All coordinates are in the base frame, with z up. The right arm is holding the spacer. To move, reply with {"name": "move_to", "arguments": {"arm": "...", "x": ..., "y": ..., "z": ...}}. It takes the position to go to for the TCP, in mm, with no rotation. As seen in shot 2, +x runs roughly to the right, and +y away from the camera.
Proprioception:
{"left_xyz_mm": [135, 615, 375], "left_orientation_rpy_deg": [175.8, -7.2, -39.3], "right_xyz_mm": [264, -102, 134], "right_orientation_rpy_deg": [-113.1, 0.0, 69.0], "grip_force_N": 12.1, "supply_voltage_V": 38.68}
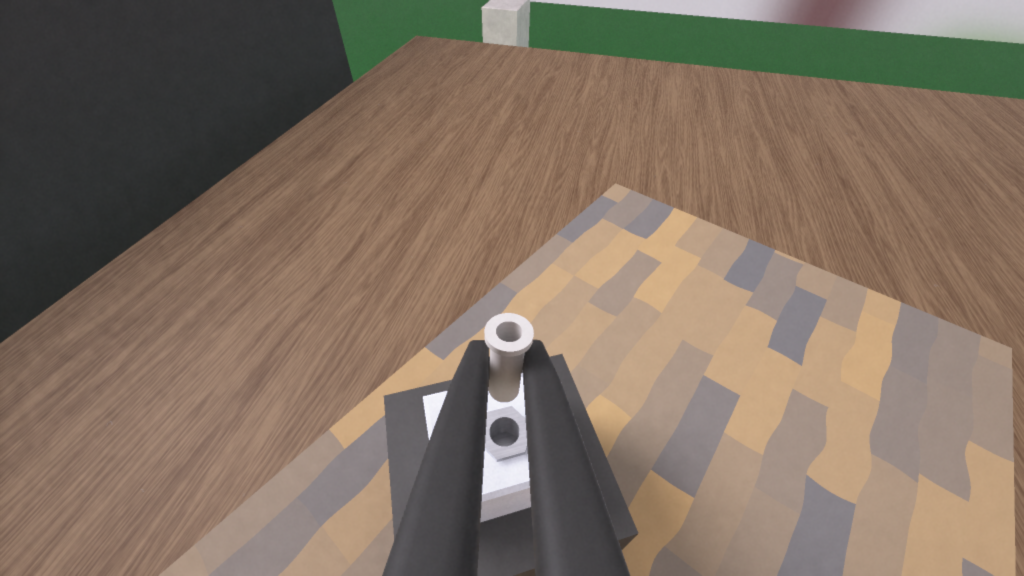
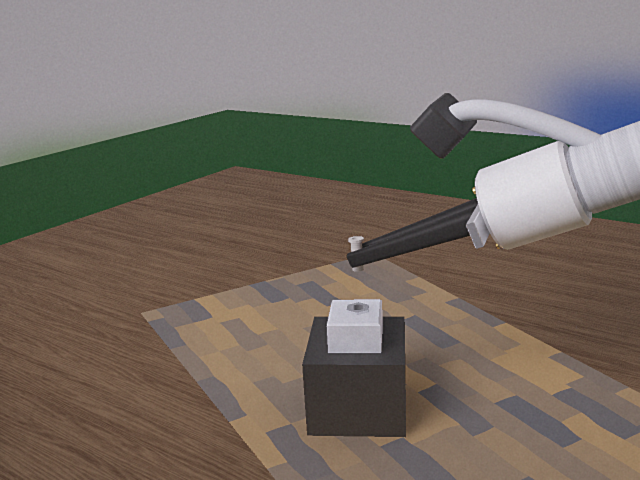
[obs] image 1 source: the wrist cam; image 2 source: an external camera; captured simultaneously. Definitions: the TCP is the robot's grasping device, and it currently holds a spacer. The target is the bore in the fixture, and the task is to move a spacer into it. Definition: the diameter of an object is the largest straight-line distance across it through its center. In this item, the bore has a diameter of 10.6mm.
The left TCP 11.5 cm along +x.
{"name": "move_to", "arguments": {"arm": "left", "x": 250, "y": 615, "z": 375}}
